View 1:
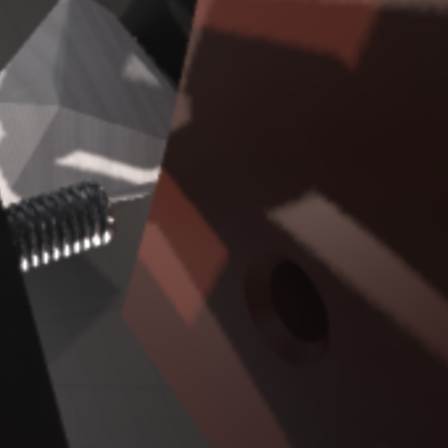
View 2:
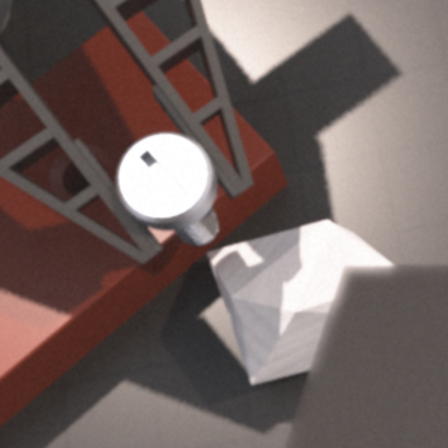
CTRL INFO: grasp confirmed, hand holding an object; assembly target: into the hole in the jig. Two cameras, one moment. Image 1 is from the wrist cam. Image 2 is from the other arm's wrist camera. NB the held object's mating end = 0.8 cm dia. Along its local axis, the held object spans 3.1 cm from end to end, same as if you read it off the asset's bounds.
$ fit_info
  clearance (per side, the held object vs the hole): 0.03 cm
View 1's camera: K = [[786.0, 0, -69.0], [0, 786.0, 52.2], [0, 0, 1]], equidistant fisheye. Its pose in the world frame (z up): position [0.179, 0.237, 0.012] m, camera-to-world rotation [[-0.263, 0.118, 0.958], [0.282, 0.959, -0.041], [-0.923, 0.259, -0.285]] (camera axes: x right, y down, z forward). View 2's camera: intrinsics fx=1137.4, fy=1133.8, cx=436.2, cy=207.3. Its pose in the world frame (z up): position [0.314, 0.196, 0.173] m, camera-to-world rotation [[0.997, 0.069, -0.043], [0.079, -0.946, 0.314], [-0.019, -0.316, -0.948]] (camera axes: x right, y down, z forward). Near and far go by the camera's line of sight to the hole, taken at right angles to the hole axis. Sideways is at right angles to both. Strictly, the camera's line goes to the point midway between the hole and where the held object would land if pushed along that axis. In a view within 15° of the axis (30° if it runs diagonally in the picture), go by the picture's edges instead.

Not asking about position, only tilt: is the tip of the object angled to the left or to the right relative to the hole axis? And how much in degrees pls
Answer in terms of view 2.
left, 2.7 degrees

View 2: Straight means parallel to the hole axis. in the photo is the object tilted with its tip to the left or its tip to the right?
left

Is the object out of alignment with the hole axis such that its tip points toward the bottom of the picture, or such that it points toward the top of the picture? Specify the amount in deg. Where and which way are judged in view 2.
up, 2.7 degrees

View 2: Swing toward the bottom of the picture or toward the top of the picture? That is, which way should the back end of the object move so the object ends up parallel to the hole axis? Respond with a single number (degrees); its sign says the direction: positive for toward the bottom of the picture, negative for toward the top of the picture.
-2.7

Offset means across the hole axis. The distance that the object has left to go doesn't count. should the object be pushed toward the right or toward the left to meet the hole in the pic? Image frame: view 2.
toward the left

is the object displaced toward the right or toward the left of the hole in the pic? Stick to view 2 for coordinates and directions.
toward the right

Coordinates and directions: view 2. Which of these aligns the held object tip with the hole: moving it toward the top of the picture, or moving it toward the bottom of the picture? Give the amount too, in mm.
up, 12.1 mm
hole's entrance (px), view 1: (284, 310)
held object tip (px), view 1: (99, 210)
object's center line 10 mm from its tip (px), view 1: (20, 235)
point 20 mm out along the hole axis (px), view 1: (105, 404)
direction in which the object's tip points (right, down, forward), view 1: [0.95, -0.22, 0.24]
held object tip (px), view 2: (197, 226)
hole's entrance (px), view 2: (81, 173)
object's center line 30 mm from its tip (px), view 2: (165, 178)
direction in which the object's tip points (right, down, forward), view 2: [-0.03, 0.27, 0.96]
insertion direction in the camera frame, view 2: [0.02, 0.32, 0.95]
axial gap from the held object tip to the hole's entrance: 4.2 mm
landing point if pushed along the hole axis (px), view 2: (202, 232)
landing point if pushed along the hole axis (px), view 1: (129, 198)

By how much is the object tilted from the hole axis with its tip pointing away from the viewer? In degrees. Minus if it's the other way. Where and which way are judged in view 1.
-1.9
